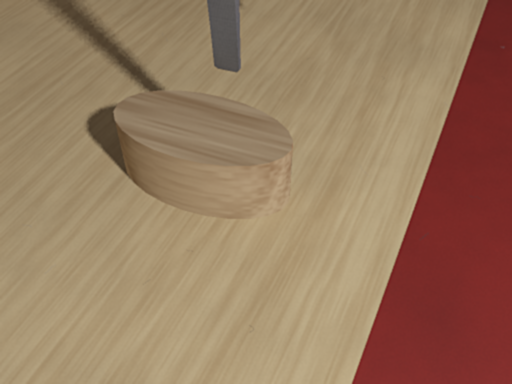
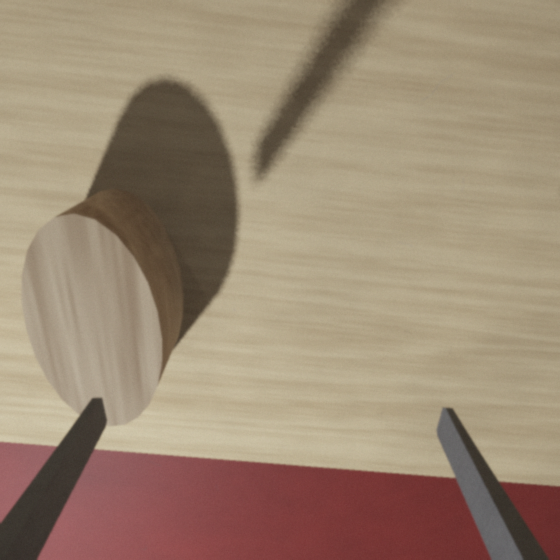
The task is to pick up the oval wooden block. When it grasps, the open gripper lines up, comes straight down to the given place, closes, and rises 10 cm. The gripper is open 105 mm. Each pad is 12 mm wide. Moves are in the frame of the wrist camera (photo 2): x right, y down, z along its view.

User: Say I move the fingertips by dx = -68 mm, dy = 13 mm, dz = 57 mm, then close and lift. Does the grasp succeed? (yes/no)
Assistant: no

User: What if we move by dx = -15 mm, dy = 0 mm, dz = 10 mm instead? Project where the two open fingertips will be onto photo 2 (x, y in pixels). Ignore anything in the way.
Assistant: [74, 398] and [382, 407]

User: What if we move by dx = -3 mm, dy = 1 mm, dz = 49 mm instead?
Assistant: [148, 374] and [386, 381]

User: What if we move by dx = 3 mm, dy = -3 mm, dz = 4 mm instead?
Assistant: [119, 396] and [444, 406]
